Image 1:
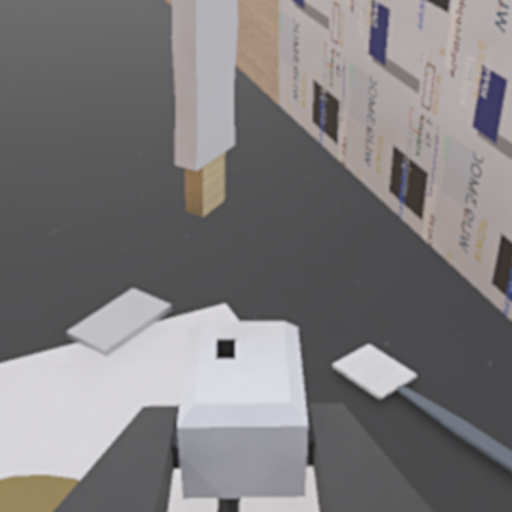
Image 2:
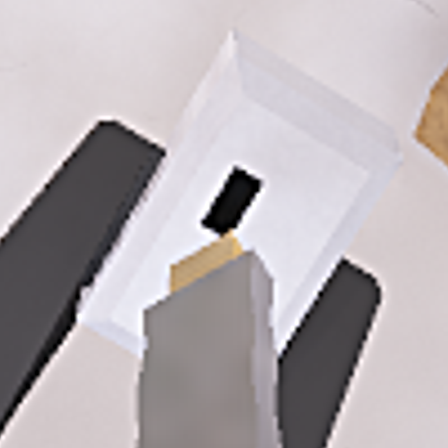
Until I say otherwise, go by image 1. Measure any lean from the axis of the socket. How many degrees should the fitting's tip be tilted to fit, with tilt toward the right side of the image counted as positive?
3°
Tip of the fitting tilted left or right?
Left
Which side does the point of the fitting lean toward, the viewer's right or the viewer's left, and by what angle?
The viewer's left, 3°
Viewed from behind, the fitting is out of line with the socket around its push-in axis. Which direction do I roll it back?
Counterclockwise
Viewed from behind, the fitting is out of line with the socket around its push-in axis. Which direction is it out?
Clockwise
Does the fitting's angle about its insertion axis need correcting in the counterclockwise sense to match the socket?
Yes.
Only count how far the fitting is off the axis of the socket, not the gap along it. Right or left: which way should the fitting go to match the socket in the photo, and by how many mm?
Right, 2 mm
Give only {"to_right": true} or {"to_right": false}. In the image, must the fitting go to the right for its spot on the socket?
{"to_right": true}
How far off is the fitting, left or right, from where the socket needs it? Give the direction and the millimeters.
2 mm left
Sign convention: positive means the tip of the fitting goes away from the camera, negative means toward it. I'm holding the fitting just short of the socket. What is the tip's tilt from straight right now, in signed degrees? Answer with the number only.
5
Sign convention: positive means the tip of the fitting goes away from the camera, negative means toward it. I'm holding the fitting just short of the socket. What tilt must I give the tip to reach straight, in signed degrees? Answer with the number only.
-5
